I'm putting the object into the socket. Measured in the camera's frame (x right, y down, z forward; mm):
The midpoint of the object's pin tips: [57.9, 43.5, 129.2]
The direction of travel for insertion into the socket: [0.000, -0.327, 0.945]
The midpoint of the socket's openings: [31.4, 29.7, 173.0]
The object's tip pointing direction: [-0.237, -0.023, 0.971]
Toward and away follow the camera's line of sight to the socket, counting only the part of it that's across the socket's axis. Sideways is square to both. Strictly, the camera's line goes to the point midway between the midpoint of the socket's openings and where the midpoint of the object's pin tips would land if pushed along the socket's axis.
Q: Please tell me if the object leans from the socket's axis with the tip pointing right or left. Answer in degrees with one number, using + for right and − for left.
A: -20
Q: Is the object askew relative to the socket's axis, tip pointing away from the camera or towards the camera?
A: Away
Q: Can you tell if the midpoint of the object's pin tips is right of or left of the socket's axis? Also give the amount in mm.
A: Right, 24.0 mm
